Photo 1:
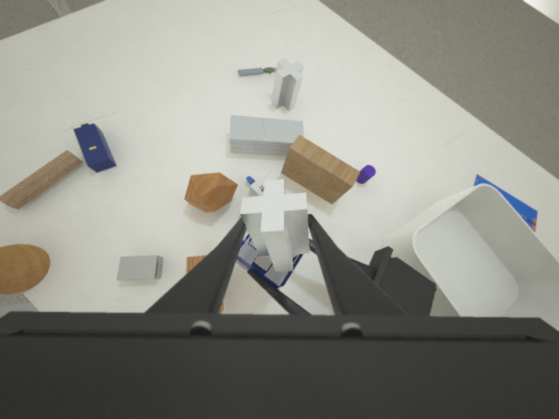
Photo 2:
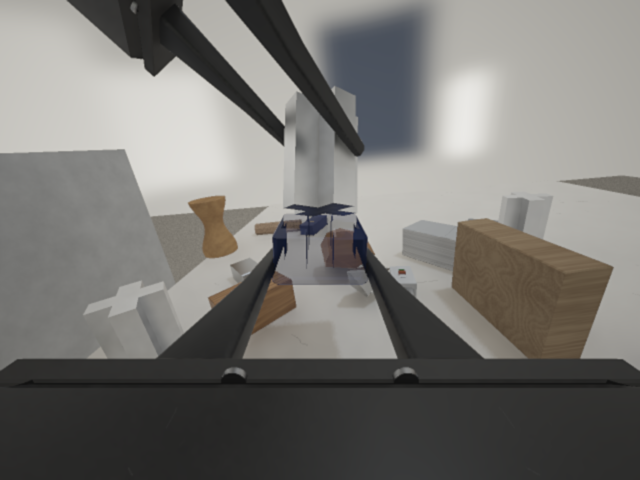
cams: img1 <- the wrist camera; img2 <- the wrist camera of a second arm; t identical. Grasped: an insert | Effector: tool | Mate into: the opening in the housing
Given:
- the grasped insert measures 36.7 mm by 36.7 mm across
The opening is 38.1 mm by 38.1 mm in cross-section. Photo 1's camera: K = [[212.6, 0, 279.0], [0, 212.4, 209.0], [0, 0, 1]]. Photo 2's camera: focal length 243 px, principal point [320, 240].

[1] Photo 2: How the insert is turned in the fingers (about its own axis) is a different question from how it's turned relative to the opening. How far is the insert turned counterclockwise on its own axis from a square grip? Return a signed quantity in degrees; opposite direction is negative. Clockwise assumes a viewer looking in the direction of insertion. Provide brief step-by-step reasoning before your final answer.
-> Across its leading end, its midline runs from [288, 206] to [350, 214]
Square in the fingers, that would run from [288, 206] to [349, 214]
So it's rolled about 0°
So: 0
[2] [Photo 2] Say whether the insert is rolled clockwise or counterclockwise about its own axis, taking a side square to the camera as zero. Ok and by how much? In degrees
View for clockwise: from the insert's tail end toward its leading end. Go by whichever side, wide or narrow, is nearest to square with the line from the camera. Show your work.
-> Across its leading end, its midline runs from [288, 206] to [350, 214]
Square to the camera, that would run from [284, 210] to [358, 211]
So it's rolled about 33° counterclockwise
So: 33° counterclockwise
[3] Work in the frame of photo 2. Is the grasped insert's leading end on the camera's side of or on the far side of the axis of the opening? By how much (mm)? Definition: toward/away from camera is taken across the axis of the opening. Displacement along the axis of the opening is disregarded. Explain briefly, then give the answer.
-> Photo 2: leading end at [321, 210], opening at [319, 224]
Photo 1: leading end at [284, 247], opening at [274, 246]
Let g be the gap along the axis, d the offset away from photo 2's camera, and s the offset to the right in photo 2
s ≈ 0.8 mm
In photo 2 it looks 6.6 mm out along the axis: 0.96 g + 0.3 d = 6.6
In photo 1 it looks 6.0 mm across the axis (right is positive): -1.0 d - 0.06 s = 6.0
Solving: g = 8.8 mm, d = -6.0 mm
So: 6.0 mm to the camera's side
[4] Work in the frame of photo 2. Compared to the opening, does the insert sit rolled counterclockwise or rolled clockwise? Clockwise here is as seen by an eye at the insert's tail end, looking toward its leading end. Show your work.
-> Across its leading end, its midline runs from [288, 206] to [350, 214]
Matched to the opening, that would run from [284, 210] to [358, 211]
So it's rolled about 33° counterclockwise
So: Counterclockwise
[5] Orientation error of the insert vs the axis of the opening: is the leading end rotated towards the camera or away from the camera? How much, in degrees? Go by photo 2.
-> 25° towards
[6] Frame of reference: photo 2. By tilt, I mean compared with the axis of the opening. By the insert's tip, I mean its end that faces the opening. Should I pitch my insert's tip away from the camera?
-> Yes.
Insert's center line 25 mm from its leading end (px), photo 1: [279, 229]
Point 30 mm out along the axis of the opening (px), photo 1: [283, 235]
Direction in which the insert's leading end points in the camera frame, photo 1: [0.14, 0.61, 0.78]
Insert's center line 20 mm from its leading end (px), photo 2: [322, 171]
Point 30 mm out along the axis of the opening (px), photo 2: [319, 165]
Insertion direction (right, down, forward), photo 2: [0.00, 0.93, 0.36]
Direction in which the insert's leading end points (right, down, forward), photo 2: [-0.01, 1.00, -0.07]
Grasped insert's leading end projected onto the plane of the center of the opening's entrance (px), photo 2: [321, 227]
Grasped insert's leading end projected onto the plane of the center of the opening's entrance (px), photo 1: [281, 250]
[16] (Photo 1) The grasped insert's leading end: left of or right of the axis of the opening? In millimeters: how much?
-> 5.5 mm right
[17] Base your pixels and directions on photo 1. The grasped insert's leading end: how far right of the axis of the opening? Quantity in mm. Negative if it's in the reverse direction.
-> 5.5
